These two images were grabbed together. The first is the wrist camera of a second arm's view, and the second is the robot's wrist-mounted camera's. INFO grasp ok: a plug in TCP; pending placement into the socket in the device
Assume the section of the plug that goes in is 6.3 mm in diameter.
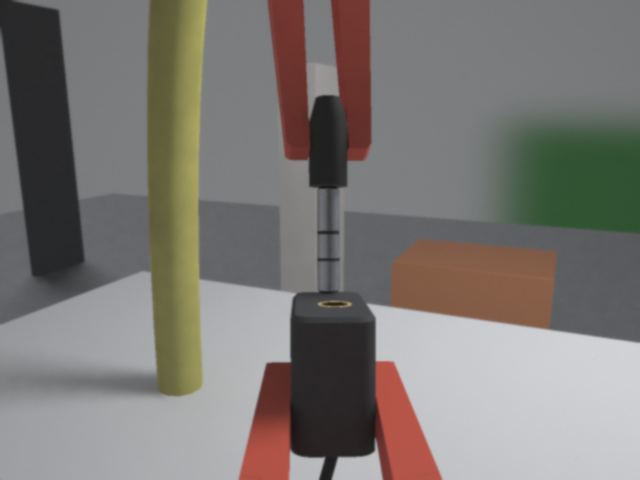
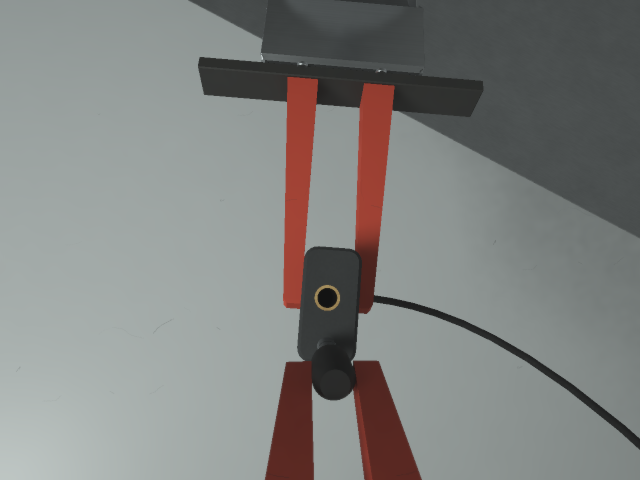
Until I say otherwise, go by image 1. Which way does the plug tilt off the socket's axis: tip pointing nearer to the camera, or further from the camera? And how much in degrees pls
4° nearer
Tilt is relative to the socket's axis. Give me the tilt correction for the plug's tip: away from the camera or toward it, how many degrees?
Away from the camera, 4°
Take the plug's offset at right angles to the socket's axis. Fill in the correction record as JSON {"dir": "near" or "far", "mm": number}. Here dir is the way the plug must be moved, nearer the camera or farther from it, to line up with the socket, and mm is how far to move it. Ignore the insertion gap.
{"dir": "near", "mm": 16}
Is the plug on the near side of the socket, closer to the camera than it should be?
No
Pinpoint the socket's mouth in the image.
[334, 304]
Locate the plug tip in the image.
[328, 293]
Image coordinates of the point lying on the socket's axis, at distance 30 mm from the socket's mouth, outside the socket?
[334, 184]
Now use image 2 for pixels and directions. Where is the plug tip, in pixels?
[326, 346]
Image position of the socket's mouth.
[327, 297]
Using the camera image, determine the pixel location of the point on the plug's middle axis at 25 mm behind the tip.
[329, 360]
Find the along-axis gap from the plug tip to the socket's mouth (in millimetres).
0
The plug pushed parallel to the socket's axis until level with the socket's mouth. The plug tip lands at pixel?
[326, 346]
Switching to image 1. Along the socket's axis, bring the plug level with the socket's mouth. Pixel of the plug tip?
[328, 294]
